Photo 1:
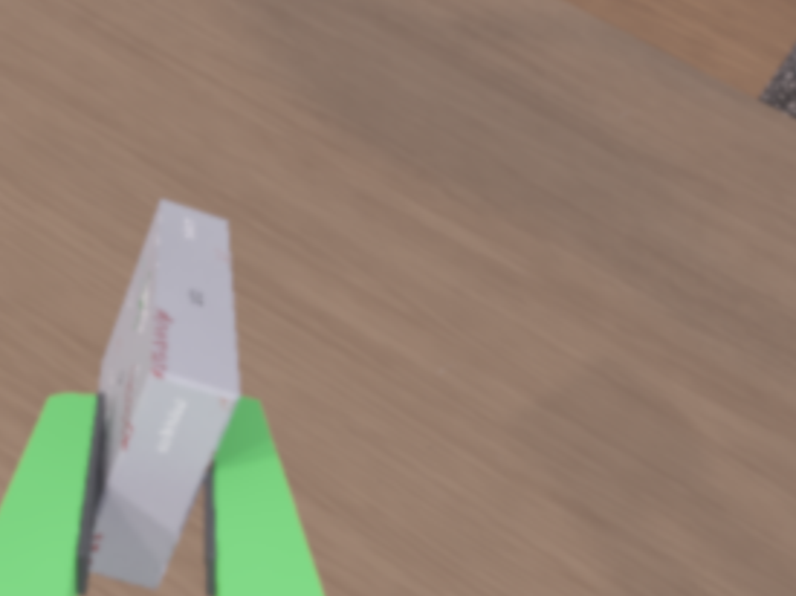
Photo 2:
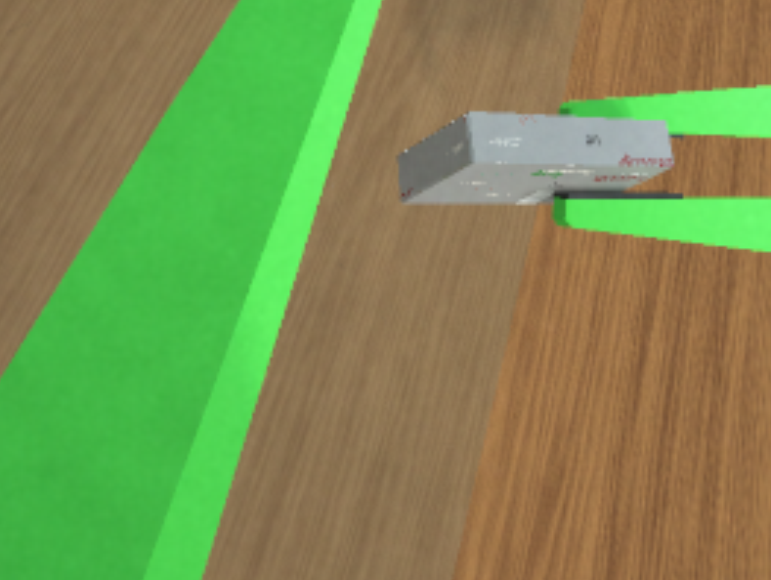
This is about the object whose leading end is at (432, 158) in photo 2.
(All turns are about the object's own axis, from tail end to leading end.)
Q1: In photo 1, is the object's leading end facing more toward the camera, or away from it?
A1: away
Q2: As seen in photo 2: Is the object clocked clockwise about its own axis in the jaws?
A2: no
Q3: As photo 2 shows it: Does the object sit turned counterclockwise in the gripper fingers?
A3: yes
